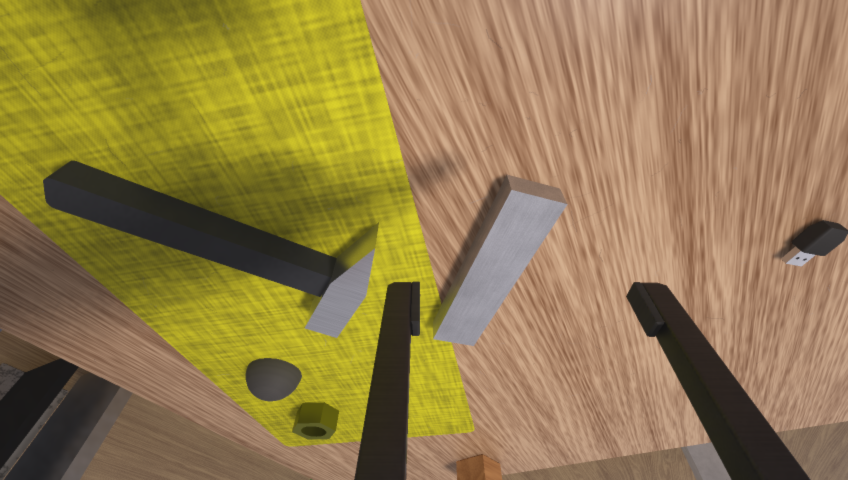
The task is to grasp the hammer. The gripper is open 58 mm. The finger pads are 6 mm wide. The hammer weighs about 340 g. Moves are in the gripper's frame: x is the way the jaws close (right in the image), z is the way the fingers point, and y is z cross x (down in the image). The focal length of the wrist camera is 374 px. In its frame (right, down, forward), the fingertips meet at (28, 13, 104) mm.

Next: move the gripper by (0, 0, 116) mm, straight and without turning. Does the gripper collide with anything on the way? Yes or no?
Yes
